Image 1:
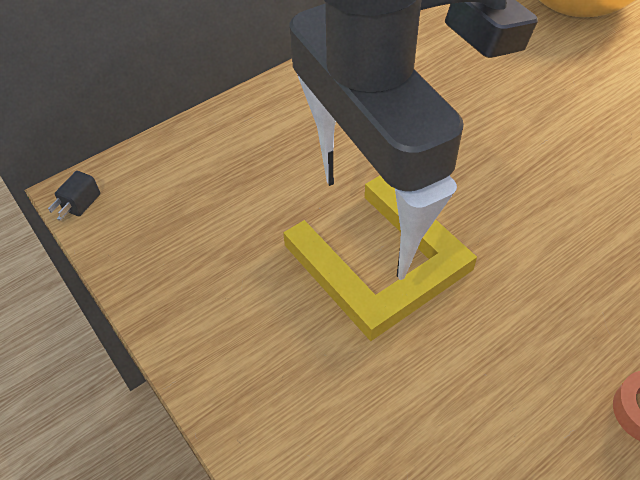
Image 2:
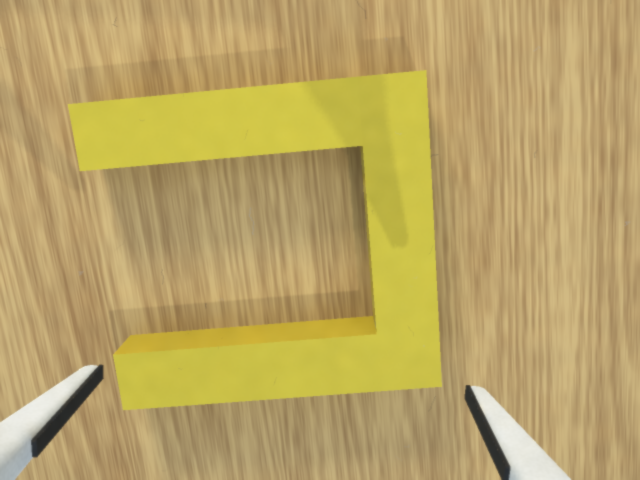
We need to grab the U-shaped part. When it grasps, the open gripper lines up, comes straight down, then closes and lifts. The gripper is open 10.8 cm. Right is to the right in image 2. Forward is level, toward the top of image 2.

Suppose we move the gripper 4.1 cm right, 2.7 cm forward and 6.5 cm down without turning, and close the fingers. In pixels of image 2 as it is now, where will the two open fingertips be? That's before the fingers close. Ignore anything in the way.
[264, 236] and [537, 250]

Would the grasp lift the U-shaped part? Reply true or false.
true
